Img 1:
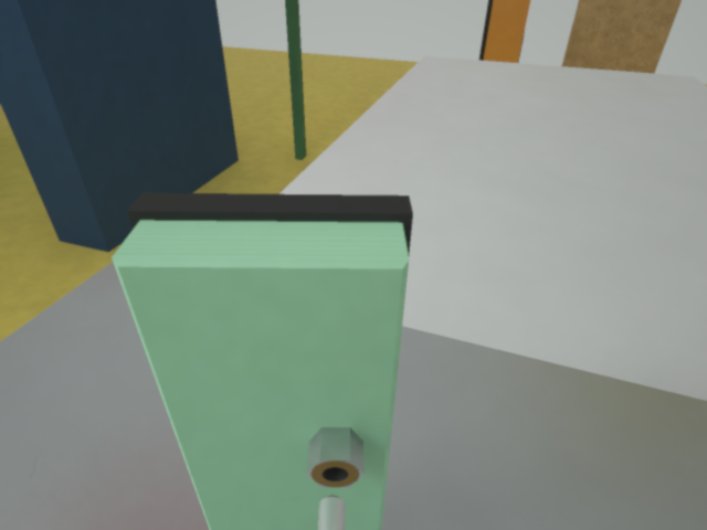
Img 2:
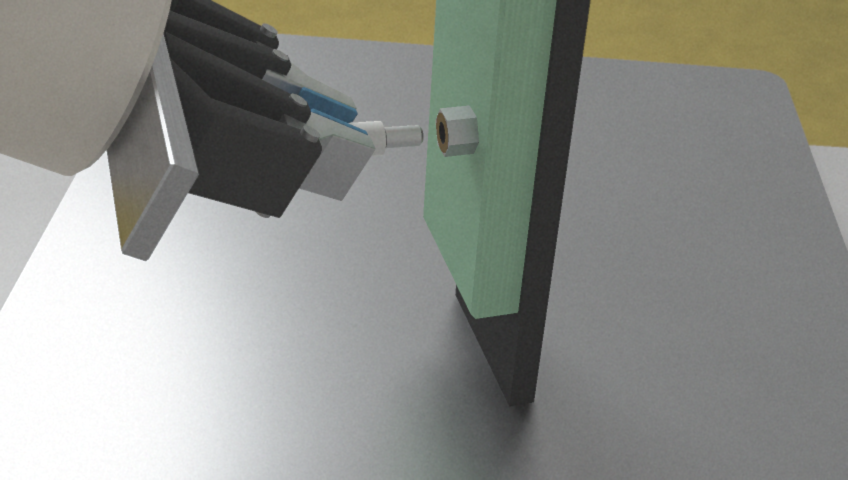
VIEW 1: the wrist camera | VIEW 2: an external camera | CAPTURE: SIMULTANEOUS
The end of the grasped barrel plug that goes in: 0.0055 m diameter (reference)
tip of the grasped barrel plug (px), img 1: (332, 500)
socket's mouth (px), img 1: (335, 474)
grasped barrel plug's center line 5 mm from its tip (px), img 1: (331, 524)
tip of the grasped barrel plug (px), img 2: (421, 135)
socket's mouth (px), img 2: (442, 132)
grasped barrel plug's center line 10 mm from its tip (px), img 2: (384, 137)
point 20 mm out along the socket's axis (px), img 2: (368, 140)
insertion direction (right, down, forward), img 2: [0.96, -0.12, 0.25]
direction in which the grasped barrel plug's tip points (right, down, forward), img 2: [0.95, -0.09, 0.29]
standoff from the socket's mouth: 6 mm
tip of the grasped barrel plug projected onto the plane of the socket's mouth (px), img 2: (441, 133)
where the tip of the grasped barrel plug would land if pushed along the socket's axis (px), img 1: (333, 475)
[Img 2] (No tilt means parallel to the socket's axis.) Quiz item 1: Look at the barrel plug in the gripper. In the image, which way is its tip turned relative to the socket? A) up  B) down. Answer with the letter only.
B
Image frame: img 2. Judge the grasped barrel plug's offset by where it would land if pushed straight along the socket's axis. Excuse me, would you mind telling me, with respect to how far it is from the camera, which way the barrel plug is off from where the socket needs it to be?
Too far from the camera
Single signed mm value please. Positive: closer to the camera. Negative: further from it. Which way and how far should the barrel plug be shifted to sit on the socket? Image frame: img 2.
1
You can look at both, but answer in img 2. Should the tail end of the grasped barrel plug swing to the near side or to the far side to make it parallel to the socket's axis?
far side
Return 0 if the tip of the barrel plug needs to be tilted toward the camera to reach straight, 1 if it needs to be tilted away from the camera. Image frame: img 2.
0
